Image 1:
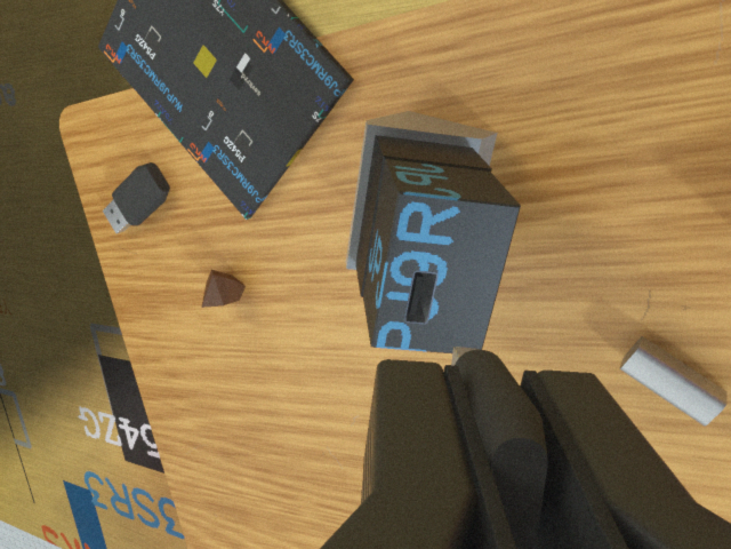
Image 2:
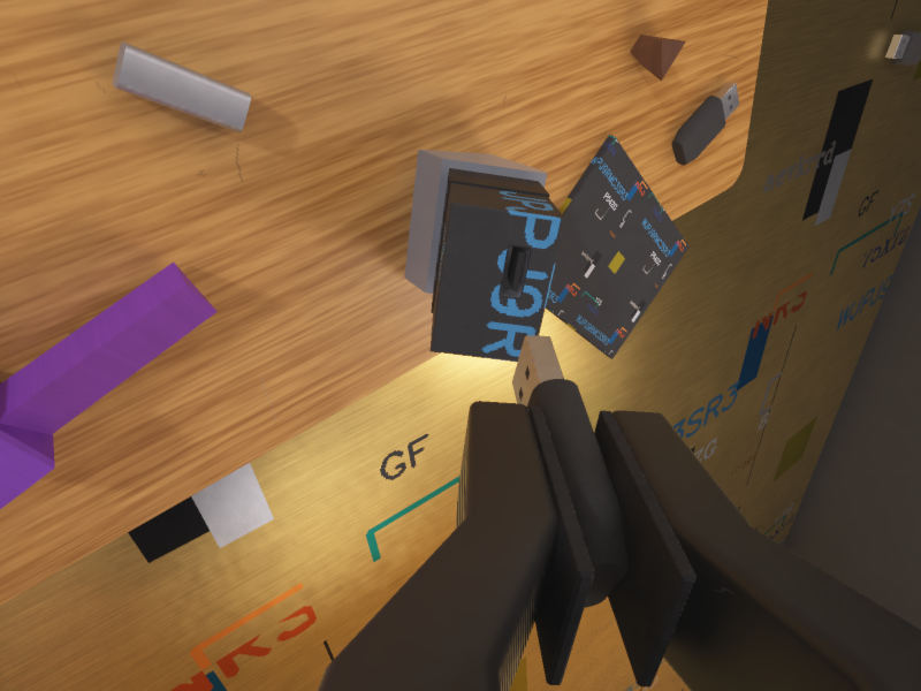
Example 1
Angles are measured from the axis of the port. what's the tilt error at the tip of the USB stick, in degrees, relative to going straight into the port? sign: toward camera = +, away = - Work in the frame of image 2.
+19°

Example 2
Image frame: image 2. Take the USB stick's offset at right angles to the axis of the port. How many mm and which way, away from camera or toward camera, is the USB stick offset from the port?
3 mm away from the camera.

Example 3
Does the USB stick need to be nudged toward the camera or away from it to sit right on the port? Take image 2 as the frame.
Toward it

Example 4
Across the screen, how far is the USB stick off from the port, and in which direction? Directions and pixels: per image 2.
2 mm to the left
